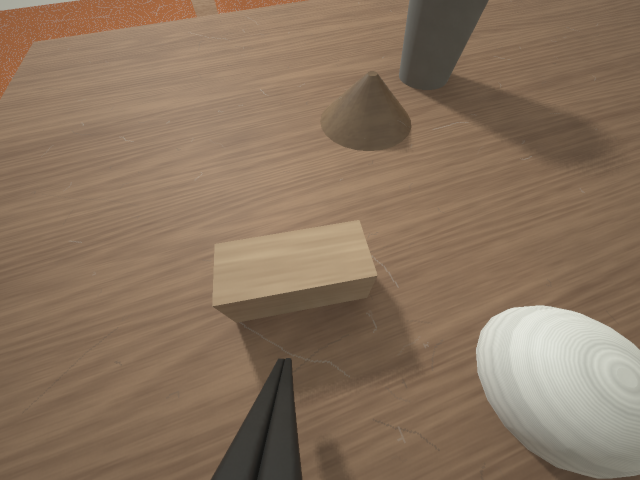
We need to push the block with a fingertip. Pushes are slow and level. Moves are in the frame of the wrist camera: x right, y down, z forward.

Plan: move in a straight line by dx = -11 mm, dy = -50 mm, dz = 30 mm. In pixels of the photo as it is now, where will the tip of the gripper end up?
(272, 235)

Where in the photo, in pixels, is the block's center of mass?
(296, 272)

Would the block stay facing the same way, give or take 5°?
No.

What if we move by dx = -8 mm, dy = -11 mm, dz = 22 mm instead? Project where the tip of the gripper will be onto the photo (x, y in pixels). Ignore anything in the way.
(276, 319)

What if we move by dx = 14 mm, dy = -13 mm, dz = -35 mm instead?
(327, 388)

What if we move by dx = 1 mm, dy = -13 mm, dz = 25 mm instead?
(295, 312)
